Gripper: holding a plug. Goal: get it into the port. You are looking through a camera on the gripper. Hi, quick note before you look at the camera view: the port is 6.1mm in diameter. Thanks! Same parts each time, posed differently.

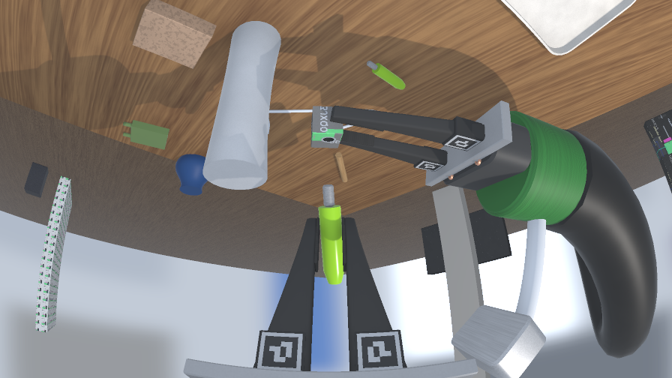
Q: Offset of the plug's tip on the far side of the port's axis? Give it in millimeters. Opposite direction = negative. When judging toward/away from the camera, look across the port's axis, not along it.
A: -7.8
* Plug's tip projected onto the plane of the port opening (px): (327, 134)
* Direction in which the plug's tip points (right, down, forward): [-0.07, -0.99, -0.07]
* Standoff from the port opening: 27.3 mm

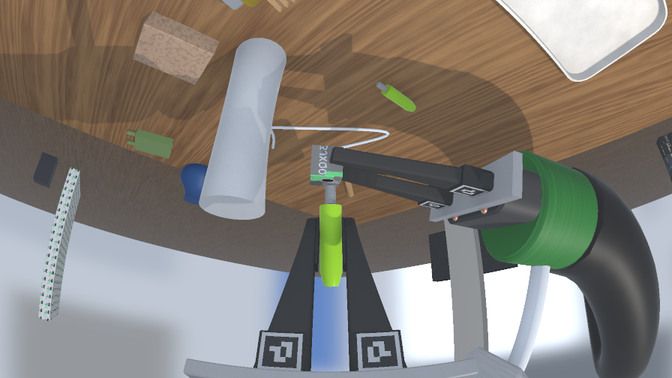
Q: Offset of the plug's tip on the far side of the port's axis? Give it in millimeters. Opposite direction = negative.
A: -0.8
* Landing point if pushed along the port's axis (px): (330, 180)
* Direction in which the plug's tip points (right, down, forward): [-0.01, -0.98, 0.21]
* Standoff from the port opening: 2.4 mm
